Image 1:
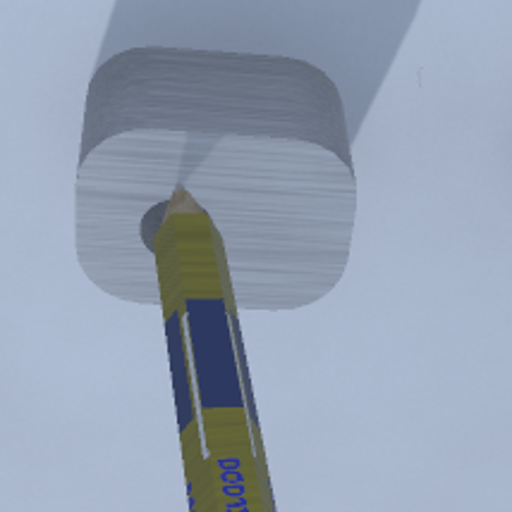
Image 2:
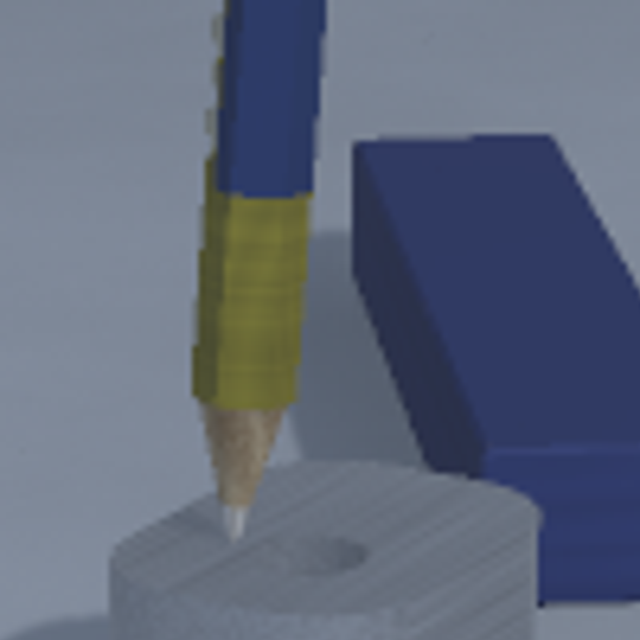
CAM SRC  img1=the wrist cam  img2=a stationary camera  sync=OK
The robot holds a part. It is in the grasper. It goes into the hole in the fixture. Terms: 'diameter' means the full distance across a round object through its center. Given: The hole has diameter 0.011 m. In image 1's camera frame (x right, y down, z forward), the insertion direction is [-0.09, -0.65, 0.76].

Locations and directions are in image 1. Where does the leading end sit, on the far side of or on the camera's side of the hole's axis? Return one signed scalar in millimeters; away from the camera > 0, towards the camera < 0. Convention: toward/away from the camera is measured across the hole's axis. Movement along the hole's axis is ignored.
-8.0

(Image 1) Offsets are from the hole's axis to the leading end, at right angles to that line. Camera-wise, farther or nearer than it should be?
Nearer

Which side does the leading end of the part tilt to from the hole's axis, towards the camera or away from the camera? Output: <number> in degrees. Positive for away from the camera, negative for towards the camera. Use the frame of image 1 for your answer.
-1

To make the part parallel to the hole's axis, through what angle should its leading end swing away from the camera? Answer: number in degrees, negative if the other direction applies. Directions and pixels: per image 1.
1

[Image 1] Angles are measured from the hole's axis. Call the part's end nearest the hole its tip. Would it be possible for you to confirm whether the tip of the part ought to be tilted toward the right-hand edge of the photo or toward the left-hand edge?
It ought to be tilted toward the right-hand edge.

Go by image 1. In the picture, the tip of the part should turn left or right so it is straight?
right
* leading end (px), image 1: (179, 185)
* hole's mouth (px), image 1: (177, 230)
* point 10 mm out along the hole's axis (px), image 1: (176, 270)
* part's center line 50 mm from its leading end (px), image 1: (218, 424)
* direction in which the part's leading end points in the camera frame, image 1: [-0.18, -0.66, 0.73]
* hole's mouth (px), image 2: (308, 555)
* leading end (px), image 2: (233, 538)
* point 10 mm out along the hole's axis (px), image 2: (310, 447)
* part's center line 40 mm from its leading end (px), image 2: (265, 88)
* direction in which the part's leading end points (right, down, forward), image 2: [-0.05, 0.89, 0.45]
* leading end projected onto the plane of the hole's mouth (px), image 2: (233, 540)
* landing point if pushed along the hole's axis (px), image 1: (179, 184)

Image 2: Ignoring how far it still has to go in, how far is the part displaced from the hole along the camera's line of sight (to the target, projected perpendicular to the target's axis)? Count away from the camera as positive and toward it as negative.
+4.0 mm

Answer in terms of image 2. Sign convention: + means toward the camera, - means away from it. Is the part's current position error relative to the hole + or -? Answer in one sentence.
The error is -.
